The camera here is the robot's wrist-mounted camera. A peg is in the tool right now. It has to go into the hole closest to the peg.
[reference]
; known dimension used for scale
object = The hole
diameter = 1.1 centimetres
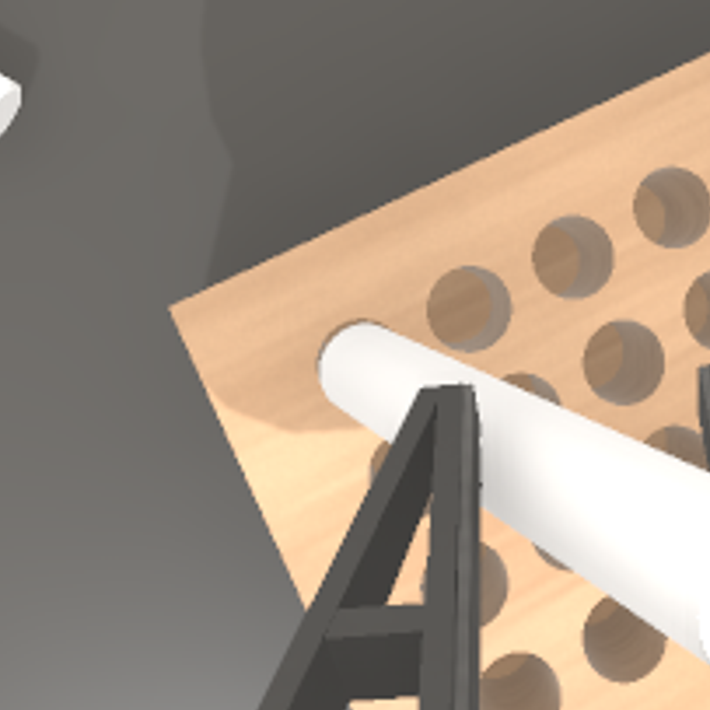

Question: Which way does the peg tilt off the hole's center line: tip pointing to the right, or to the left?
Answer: Left
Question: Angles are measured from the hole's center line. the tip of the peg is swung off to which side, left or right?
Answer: left
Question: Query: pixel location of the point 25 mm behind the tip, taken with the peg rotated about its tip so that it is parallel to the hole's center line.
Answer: [359, 385]
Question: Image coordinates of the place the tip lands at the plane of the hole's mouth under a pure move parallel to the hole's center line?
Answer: [360, 364]
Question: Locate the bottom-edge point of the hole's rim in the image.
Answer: [360, 407]
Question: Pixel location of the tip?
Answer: [360, 366]
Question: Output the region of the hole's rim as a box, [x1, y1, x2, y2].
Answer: [316, 318, 405, 407]
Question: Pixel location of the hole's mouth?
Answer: [361, 363]
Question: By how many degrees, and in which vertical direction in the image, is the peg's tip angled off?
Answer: 7° up
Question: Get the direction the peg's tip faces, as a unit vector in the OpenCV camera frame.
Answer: [-0.48, 0.00, 0.88]
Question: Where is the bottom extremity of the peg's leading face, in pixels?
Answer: [358, 406]
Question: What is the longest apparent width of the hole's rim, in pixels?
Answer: 90
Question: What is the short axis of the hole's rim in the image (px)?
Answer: 87
